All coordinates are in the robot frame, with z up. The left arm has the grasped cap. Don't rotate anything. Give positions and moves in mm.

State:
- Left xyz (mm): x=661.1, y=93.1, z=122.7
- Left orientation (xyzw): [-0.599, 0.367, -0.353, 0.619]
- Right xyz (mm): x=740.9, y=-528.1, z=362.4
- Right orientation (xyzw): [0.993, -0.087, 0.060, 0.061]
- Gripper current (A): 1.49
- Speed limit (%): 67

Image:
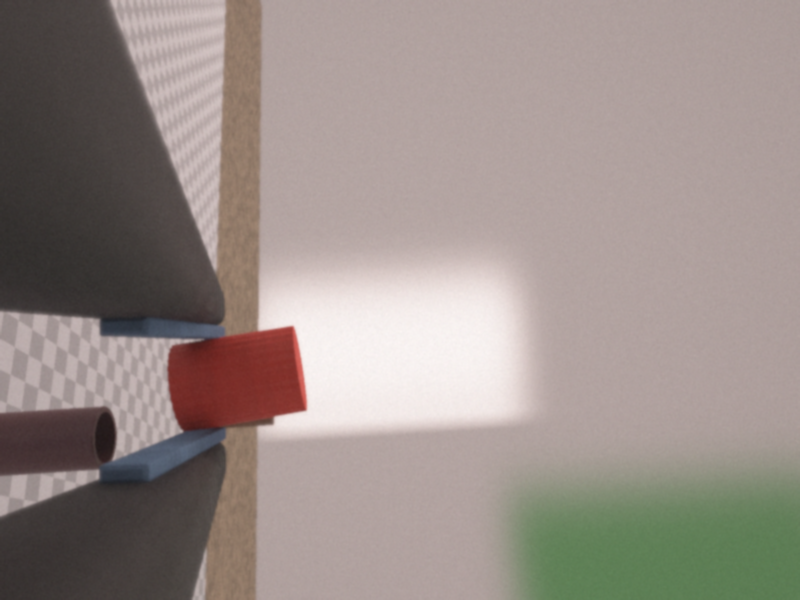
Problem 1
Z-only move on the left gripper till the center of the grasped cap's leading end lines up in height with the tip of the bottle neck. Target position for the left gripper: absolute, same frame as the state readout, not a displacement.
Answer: x=661.1, y=93.1, z=110.9
